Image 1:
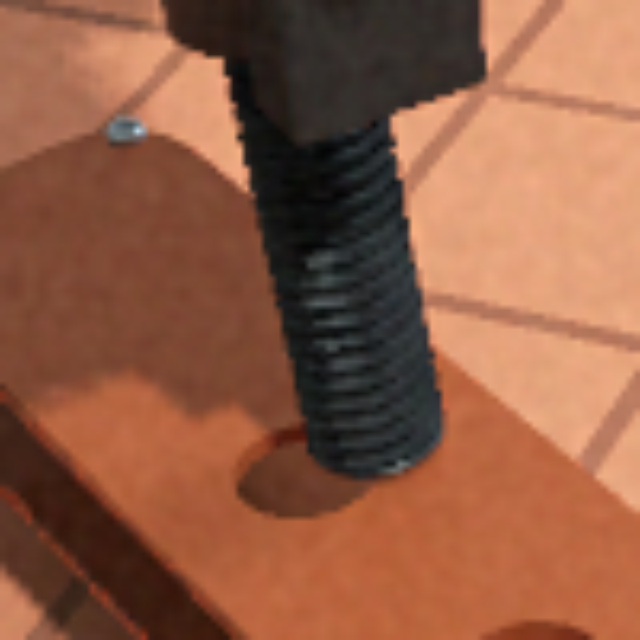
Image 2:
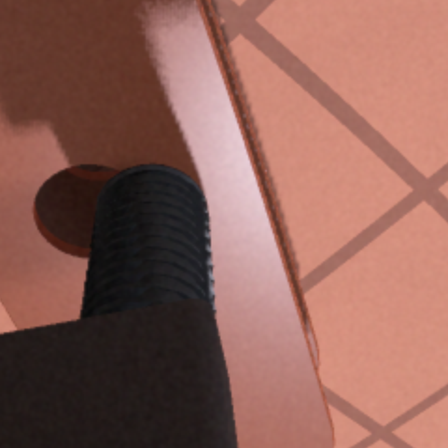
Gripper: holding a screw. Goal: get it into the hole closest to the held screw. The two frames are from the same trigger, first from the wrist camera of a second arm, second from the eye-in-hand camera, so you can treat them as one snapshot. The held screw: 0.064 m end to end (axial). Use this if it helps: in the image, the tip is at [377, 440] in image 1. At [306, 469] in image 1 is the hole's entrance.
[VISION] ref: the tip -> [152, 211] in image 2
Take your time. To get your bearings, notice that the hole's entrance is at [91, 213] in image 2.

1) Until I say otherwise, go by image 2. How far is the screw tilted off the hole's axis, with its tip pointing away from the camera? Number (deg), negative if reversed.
+5.0
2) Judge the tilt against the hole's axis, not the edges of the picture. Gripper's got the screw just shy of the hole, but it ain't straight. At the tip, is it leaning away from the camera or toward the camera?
Away
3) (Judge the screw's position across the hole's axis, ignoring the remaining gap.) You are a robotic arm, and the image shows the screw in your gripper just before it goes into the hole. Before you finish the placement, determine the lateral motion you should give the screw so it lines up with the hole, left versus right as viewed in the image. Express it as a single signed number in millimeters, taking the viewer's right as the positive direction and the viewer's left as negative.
-8.5 mm
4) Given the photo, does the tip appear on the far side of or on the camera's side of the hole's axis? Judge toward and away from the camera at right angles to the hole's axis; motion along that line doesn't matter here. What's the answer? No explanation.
camera's side
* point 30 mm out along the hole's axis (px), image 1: [267, 245]
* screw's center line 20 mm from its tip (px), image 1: [346, 286]
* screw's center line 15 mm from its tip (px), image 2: [149, 273]
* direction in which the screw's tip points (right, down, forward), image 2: [0.06, -0.56, 0.83]
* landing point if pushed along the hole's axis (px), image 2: [152, 208]
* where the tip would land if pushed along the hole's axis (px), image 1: [378, 446]
